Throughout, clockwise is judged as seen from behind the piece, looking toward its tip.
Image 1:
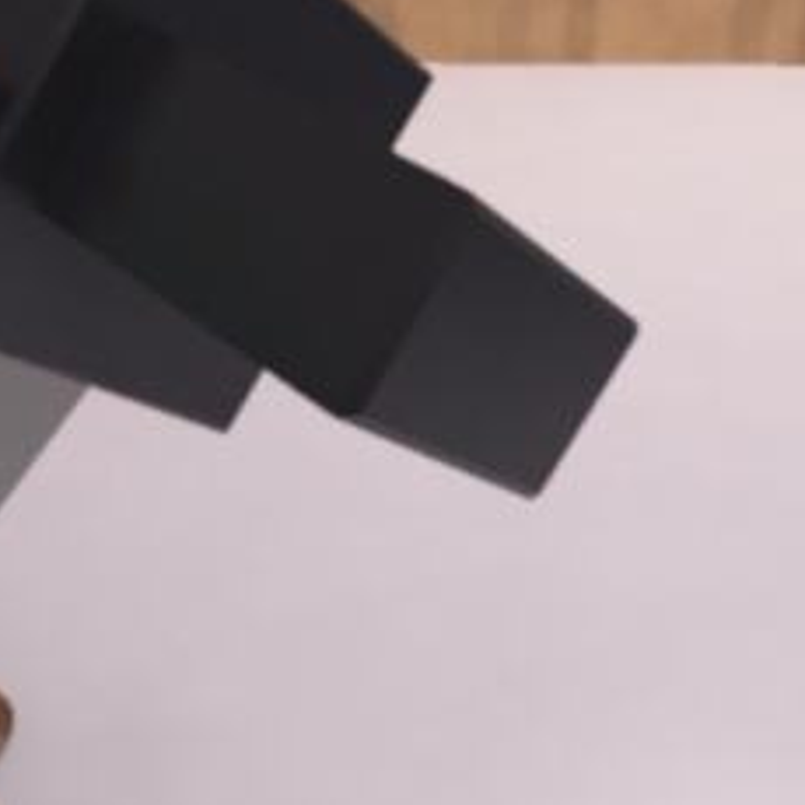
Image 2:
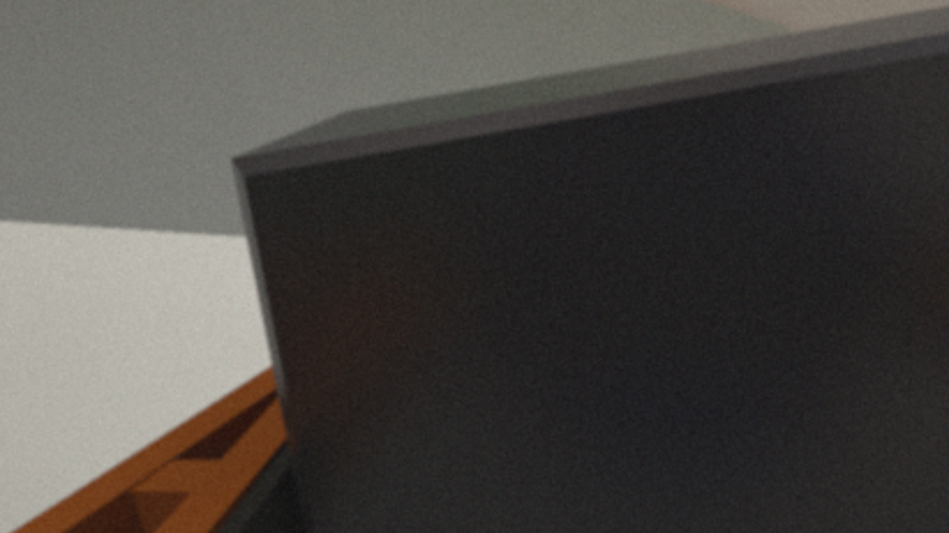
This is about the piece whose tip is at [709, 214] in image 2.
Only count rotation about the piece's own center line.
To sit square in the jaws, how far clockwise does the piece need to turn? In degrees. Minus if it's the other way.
9.7
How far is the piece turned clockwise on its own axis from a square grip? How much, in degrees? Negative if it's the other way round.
-9.7
